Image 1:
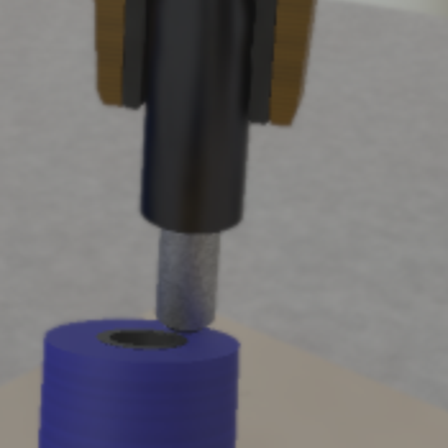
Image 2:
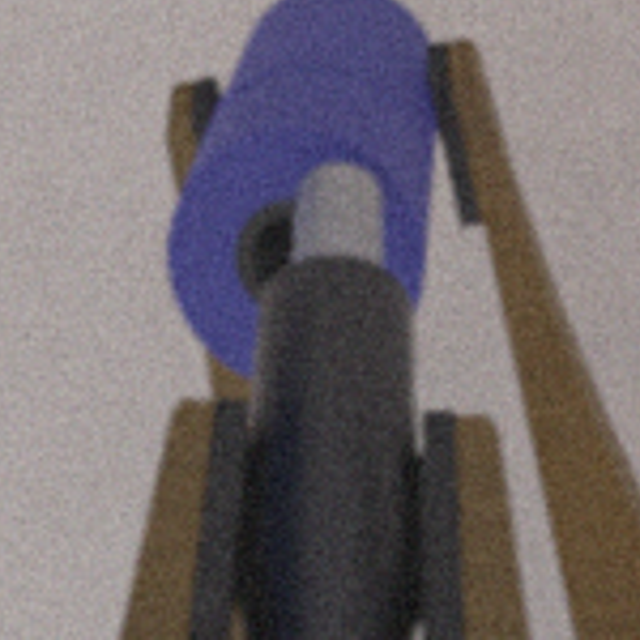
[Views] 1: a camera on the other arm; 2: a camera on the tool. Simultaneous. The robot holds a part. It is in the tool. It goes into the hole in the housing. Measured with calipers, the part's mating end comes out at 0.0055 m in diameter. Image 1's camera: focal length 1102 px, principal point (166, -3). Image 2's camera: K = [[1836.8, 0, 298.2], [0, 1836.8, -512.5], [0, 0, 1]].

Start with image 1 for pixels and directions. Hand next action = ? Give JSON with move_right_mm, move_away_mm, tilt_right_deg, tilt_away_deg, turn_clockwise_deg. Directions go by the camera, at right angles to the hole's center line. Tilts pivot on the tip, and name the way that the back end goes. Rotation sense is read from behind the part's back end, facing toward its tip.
{"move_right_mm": -3.7, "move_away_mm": -4.4, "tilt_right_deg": 0, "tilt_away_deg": 19, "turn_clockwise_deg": 0}
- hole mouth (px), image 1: (142, 338)
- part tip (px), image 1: (184, 322)
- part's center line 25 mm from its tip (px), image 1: (200, 61)
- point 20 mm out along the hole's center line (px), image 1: (153, 109)
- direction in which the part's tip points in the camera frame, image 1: [-0.05, 0.97, 0.23]
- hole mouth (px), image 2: (295, 259)
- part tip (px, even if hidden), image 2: (339, 190)
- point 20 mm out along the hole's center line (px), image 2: (256, 415)
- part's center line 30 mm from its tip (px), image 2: (328, 604)
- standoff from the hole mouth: 1 mm
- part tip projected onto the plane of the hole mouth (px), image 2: (340, 185)
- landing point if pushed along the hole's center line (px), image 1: (184, 330)
